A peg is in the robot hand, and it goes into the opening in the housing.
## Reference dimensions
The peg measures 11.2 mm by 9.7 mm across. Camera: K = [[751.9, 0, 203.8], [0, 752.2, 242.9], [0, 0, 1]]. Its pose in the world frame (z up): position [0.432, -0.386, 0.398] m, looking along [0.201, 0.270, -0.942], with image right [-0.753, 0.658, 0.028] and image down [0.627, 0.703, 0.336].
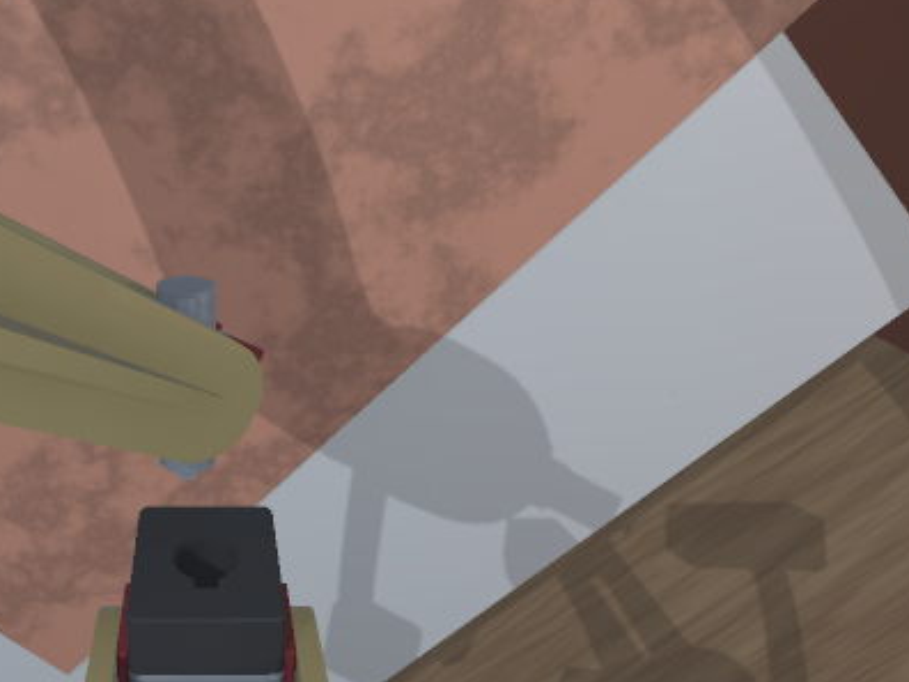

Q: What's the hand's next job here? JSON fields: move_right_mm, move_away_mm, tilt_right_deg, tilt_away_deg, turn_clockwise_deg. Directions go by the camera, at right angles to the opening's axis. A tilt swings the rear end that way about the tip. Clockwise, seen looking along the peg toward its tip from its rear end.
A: {"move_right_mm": 3.0, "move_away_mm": -8.2, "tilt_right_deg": 0, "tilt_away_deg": -2, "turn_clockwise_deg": 2}
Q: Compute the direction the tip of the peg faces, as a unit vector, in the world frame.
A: [0.66, 0.75, 0.07]
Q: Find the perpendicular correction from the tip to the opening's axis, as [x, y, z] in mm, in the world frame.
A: [-2.4, 1.7, 8.3]
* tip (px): (187, 458)
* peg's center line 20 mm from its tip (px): (186, 351)
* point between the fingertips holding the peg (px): (215, 389)
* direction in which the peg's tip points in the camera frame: [0.00, 0.96, 0.27]
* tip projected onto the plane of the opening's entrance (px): (188, 524)
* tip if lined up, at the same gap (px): (205, 487)
